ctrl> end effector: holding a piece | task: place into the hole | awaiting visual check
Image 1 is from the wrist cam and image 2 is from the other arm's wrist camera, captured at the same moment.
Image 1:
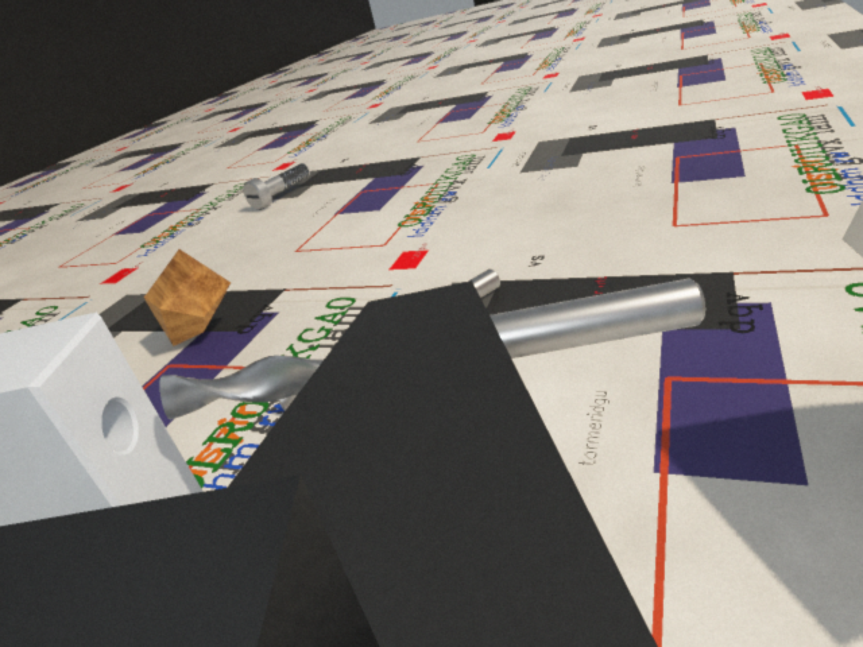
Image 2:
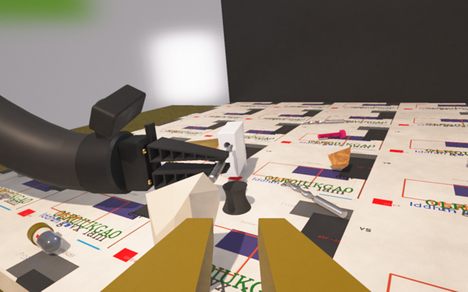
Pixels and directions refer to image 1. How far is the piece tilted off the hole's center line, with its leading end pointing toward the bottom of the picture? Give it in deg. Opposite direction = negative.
-1
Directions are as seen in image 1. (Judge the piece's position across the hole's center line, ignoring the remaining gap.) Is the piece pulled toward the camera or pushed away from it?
pushed
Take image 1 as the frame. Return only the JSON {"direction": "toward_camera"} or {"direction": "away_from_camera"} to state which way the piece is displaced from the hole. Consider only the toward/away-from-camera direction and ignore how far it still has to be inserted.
{"direction": "away_from_camera"}
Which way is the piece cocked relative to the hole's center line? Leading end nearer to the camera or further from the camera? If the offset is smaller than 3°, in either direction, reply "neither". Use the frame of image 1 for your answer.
neither
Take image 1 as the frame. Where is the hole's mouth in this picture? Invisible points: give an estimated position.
(120, 425)
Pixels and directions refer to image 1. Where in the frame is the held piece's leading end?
(166, 397)
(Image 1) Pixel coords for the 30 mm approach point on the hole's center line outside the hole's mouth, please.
(295, 390)
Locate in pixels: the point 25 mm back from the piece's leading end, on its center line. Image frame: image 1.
(306, 372)
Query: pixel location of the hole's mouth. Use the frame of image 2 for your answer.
(227, 145)
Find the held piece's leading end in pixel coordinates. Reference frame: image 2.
(231, 147)
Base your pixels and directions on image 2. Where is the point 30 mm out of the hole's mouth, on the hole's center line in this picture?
(221, 153)
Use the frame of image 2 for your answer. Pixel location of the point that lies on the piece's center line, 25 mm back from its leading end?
(226, 154)
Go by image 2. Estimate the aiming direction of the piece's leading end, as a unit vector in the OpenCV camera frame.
[0.18, -0.32, 0.93]
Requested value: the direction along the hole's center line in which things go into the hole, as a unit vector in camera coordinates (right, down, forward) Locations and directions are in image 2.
[0.18, -0.29, 0.94]
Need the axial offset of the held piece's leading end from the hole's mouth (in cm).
0.57
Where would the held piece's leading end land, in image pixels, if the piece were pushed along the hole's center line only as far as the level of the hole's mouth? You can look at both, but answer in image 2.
(232, 145)
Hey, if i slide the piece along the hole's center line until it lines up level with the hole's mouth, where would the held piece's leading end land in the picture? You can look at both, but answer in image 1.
(135, 404)
